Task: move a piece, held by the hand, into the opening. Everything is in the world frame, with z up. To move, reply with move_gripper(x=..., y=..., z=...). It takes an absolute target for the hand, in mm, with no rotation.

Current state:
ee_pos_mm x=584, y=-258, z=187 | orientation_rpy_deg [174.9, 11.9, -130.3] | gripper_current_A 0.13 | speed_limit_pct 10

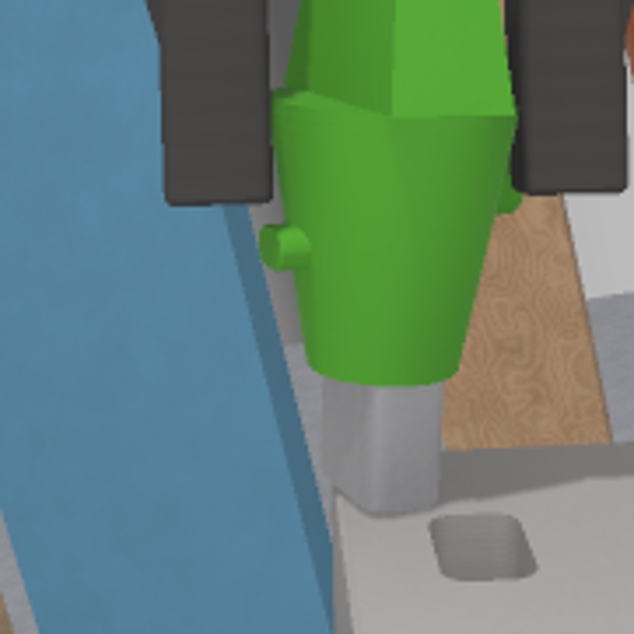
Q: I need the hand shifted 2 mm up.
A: move_gripper(x=584, y=-258, z=189)
